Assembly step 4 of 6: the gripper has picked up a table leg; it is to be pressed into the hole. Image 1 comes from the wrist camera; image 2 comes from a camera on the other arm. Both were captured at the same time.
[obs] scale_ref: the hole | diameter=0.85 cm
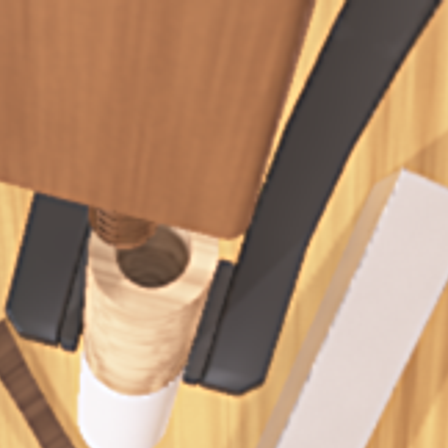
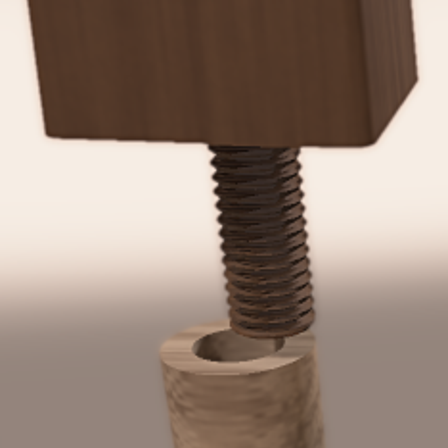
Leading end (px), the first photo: [125, 214]
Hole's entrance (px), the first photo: [153, 249]
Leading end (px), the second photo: [273, 323]
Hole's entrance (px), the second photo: [238, 344]
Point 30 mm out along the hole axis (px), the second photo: [198, 14]
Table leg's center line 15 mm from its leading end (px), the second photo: [256, 165]
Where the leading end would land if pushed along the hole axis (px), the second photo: [276, 350]
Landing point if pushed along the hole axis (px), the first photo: [123, 229]

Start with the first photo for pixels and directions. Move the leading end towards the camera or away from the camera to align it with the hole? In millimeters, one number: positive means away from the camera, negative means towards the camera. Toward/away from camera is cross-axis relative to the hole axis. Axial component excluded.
-1.8

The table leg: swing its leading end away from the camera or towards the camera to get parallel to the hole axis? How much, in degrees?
1.5 degrees away

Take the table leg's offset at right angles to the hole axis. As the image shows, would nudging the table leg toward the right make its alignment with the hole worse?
No

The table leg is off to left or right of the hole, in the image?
Left
